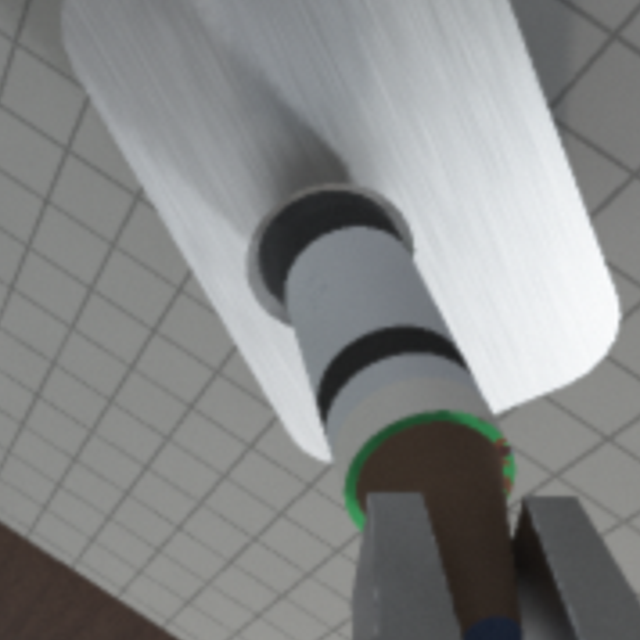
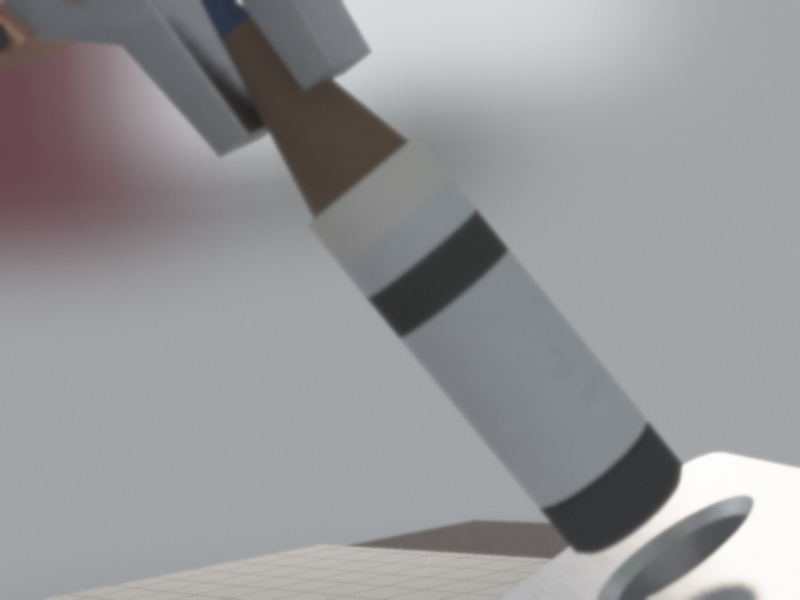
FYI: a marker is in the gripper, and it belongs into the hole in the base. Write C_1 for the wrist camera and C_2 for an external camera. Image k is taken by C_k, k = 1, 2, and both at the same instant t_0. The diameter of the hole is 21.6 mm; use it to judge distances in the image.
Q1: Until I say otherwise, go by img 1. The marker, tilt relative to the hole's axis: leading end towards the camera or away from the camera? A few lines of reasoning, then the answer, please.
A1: If it were straight, the marker would be seen about 30° from end-on
It's seen about 27° from end-on
Its back end leans 30 - 27 = 3° towards the camera, so its leading end points away from the camera
Answer: away
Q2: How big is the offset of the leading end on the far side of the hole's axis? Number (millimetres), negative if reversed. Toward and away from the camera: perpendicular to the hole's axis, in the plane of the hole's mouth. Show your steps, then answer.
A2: Img 1: leading end at [340, 261], hole at [329, 261]
Img 2: leading end at [632, 512], hole at [674, 550]
Let g be the gap along the axis, d the offset away from img 1's camera, and s the offset to the right in img 1
s ≈ 1.5 mm
In img 1 it looks 0.4 mm out along the axis: 0.49 g + 0.87 d - 0.01 s = 0.4
In img 2 it looks 7.1 mm out along the axis: 0.97 g + 0.26 d + 0.01 s = 7.1
Solving: g = 8.5 mm, d = -4.3 mm
Answer: -4.3
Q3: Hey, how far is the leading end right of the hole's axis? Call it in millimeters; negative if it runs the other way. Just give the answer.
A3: 1.5
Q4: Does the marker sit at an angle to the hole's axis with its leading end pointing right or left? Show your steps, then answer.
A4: Leading end at [340, 261]
50 mm back along its center line: [416, 451]
If it were straight, that would be at [394, 475]
The difference has a component of 26.8 px right
At about 9.14 px/mm, that's 26.8 / 9.14 = 2.9 mm
Its back end leans asin(2.9 / 50) = 3° that way, so its leading end points left
Answer: left
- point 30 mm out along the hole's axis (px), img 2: [545, 369]
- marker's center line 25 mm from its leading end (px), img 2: [513, 366]
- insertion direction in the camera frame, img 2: [0.58, 0.81, 0.04]
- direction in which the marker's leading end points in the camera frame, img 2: [0.63, 0.77, 0.08]
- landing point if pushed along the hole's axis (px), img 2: [669, 565]
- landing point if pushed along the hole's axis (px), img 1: [333, 234]
